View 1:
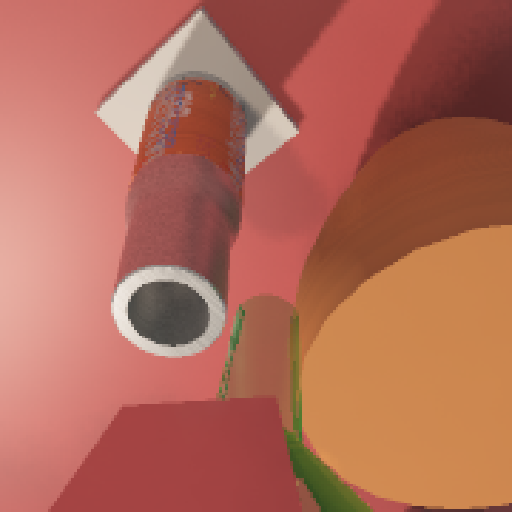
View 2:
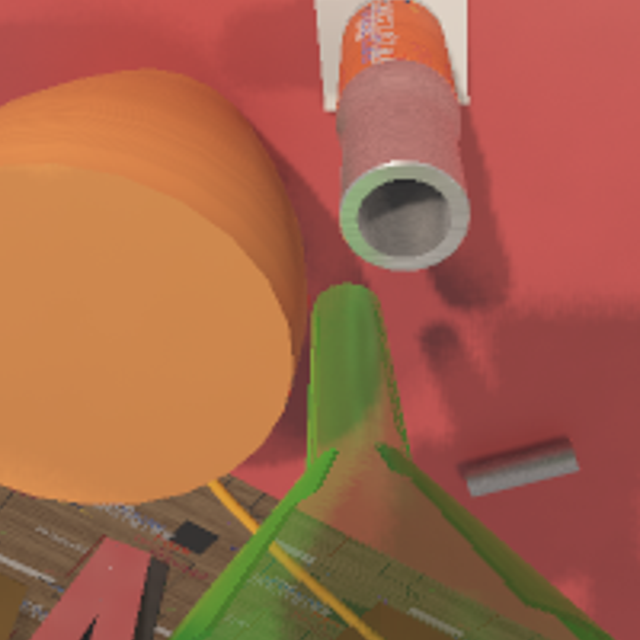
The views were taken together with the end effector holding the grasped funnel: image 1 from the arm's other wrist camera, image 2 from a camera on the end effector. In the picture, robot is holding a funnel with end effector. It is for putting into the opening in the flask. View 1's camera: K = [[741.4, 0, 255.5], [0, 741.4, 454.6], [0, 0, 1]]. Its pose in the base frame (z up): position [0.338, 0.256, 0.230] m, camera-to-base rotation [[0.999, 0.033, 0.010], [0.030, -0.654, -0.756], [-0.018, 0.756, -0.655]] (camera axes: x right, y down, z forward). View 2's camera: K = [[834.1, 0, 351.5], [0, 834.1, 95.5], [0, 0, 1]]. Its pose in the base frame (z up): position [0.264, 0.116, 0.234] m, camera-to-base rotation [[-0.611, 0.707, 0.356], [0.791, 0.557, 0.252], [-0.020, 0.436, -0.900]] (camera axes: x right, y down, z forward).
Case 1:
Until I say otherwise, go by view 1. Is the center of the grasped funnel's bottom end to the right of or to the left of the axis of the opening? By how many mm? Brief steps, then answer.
Tip at [266, 321], opening at [168, 314]
Gap along the axis ≈ 4.0 mm
Pushed straight in, it lands at [267, 307]
Its miss has a component of 97.5 px to the right
Scale that way ≈ 5.42 px/mm
Offset = 97.5 / 5.42 = 18.0 mm
=> right, 18.0 mm
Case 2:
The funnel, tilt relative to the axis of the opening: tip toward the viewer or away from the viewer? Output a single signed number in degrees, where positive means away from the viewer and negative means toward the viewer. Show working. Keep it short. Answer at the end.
If it were straight, the funnel would be seen about 39° from end-on
It's seen about 36° from end-on
Its back end leans 39 - 36 = 3° toward the viewer, so its tip points away from the viewer
=> 3
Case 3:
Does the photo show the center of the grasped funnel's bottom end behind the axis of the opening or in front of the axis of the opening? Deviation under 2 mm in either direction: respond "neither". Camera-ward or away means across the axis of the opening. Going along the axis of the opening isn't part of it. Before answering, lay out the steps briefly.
View 1: tip at [266, 321], opening at [168, 314]
View 2: tip at [347, 311], opening at [404, 219]
Let g be the gap along the axis, d the offset away from view 1's camera, and s the offset to the right in view 1
s ≈ 18.0 mm
In view 1 it looks -1.8 mm out along the axis: 0.63 g + 0.77 d - 0.08 s = -1.8
In view 2 it looks 14.7 mm out along the axis: 0.56 g - 0.6 d + 0.57 s = 14.7
Solving: g = 4.0 mm, d = -3.7 mm
=> in front
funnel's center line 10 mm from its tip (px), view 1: [263, 356]
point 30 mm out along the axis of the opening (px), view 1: [150, 433]
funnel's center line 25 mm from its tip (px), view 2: [356, 429]
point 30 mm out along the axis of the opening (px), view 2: [412, 349]
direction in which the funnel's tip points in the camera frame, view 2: [-0.06, -0.43, 0.90]
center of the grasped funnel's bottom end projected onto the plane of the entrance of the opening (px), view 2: [347, 296]
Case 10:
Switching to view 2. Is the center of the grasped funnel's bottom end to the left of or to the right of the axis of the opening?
left
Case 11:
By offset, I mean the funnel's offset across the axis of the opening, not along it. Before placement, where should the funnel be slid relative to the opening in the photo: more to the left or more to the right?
It should be slid more to the right.
